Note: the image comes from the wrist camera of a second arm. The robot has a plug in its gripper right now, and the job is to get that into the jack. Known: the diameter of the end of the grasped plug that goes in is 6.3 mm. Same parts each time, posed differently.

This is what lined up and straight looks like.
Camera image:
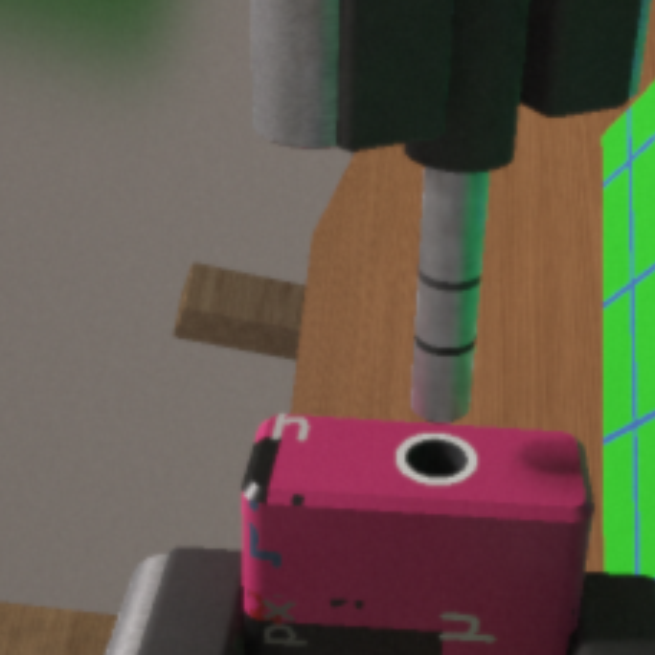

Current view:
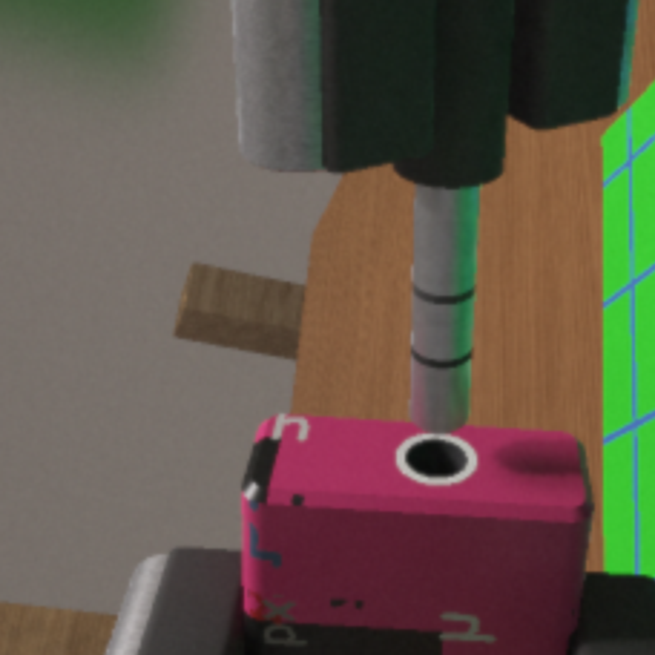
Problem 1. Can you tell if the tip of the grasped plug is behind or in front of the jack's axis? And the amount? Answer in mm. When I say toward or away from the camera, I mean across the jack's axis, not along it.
0.0 mm
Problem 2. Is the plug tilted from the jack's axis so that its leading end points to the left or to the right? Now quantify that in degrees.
1.7° right
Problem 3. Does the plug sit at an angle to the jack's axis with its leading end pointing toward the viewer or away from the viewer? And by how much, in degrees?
1.0° away
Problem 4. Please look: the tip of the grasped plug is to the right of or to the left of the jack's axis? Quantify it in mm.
0.0 mm
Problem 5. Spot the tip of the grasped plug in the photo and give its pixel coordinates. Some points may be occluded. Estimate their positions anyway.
(439, 422)
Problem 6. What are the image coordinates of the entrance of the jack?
(436, 458)

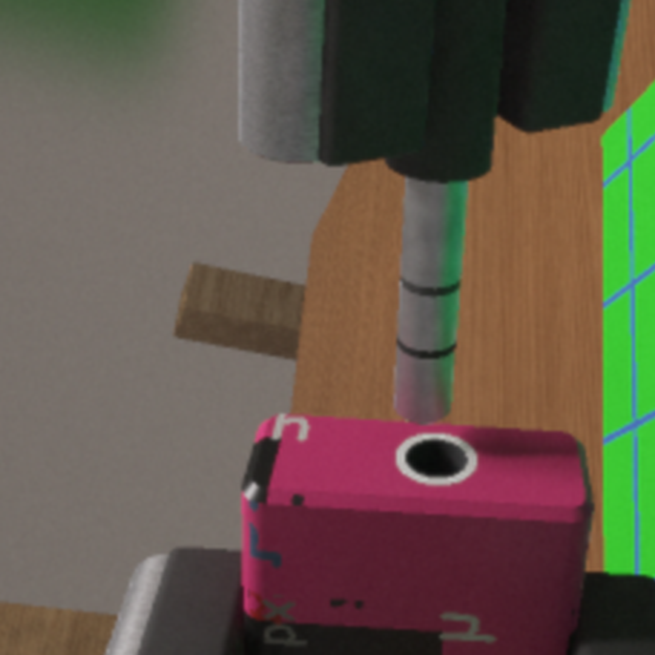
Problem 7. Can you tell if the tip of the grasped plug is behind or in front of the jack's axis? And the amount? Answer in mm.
3.0 mm behind
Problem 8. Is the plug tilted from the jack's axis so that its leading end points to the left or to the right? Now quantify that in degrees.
0.0°
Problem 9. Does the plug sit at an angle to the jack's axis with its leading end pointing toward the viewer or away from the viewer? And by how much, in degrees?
0.0°
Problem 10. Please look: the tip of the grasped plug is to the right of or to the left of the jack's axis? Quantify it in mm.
1.9 mm left
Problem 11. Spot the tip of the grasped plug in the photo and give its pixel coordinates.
(422, 412)
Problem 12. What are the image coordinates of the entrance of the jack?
(436, 458)

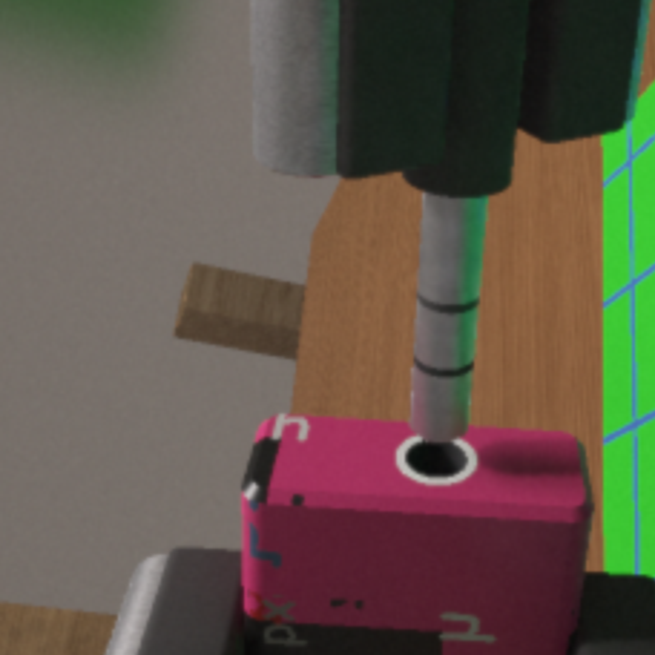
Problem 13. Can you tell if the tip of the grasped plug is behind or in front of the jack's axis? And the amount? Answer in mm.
0.0 mm
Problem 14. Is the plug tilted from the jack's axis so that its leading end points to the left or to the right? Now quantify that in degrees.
0.1° right
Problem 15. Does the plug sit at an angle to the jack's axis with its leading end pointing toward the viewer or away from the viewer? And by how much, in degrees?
0.1° toward
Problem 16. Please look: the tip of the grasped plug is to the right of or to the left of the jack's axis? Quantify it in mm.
0.0 mm
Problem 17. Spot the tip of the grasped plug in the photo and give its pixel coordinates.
(438, 431)
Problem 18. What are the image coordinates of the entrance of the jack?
(436, 458)

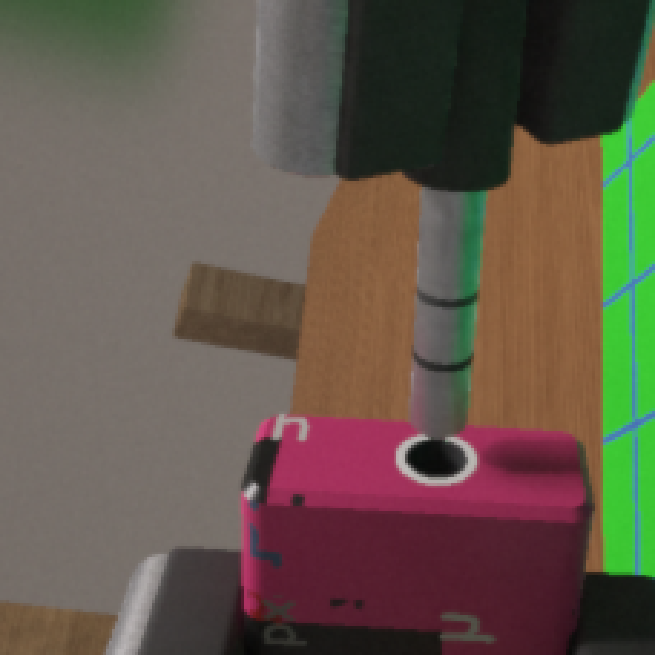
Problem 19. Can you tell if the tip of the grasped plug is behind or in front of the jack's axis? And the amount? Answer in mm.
0.2 mm behind
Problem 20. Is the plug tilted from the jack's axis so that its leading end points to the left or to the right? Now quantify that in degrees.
0.1° right
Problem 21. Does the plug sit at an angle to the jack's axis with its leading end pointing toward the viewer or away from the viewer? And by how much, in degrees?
0.1° toward
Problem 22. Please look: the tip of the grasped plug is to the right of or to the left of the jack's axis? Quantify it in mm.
0.1 mm left
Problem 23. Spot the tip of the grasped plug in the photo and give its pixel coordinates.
(437, 426)
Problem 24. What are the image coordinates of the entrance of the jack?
(436, 458)

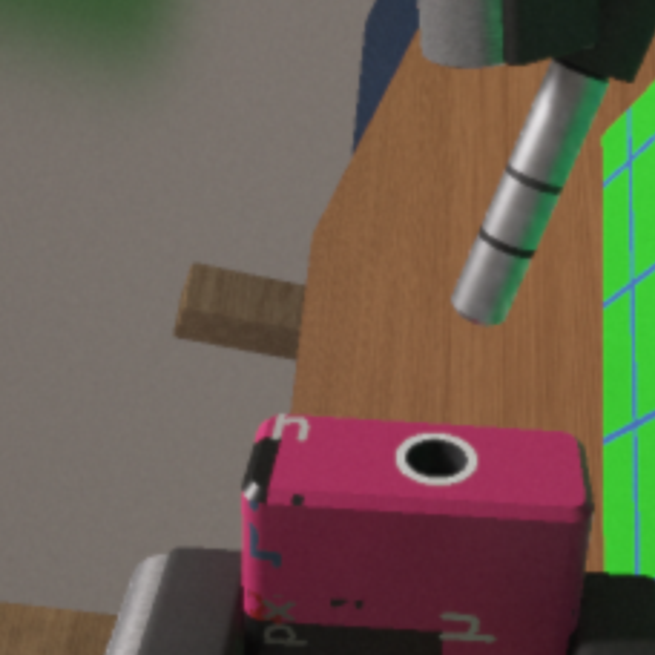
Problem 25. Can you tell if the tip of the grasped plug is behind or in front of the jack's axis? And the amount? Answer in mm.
6.1 mm behind
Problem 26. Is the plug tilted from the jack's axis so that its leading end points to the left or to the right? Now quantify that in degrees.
17.3° left
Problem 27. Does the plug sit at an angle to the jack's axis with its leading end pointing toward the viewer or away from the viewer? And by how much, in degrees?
7.0° toward
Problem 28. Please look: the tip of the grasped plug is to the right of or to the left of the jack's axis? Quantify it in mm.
3.0 mm right
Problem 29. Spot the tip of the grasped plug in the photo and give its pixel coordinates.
(474, 316)
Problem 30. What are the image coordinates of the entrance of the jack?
(436, 458)

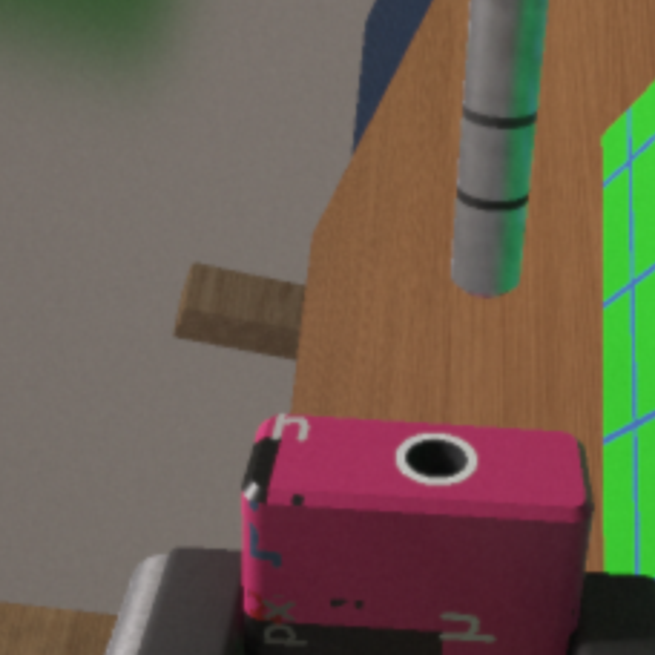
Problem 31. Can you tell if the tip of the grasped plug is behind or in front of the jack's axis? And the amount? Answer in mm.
9.1 mm in front
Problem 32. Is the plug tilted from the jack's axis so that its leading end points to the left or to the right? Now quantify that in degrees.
0.0°
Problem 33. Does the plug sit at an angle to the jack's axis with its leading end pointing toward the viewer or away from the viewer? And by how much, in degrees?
0.0°
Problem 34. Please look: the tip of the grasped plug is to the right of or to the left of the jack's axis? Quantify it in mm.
3.4 mm right
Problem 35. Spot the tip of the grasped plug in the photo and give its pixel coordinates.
(484, 286)
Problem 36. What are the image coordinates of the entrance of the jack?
(436, 458)

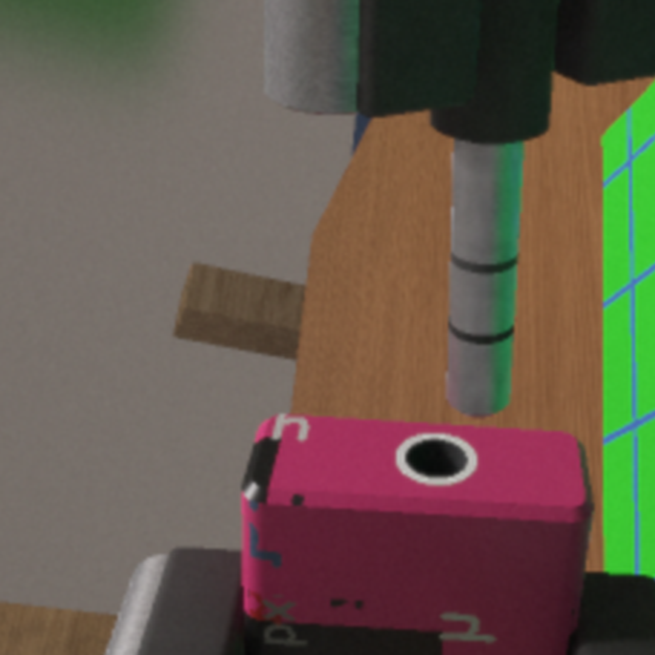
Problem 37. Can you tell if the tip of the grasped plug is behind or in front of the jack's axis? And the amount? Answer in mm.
5.7 mm in front
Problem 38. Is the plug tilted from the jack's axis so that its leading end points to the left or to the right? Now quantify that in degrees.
2.3° right
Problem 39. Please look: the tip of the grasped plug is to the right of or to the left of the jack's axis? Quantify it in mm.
3.9 mm right
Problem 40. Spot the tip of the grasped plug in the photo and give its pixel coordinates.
(478, 404)
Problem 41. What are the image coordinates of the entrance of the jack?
(436, 458)
